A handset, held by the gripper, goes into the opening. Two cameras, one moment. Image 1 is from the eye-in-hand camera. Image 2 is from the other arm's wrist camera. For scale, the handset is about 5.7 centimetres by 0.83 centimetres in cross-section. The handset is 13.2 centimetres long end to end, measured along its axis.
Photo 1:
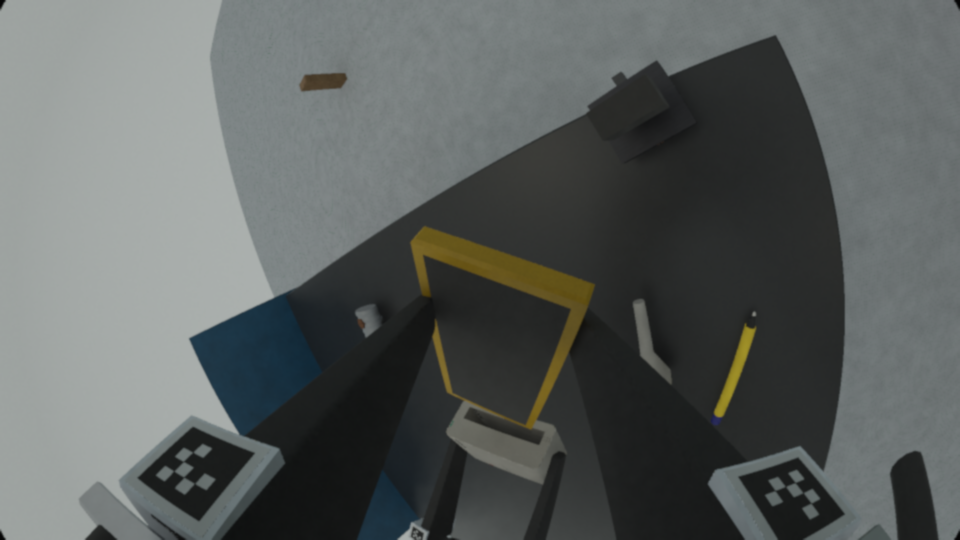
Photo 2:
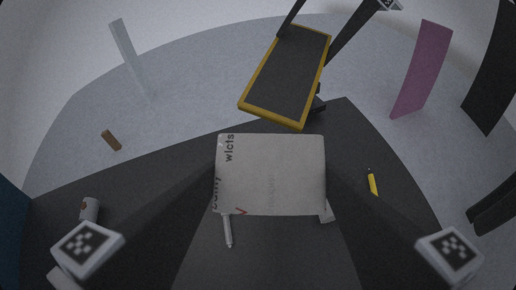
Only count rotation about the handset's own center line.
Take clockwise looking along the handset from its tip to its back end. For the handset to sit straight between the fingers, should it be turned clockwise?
Yes

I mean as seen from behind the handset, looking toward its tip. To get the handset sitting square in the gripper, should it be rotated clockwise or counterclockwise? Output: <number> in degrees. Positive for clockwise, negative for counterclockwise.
-21.8
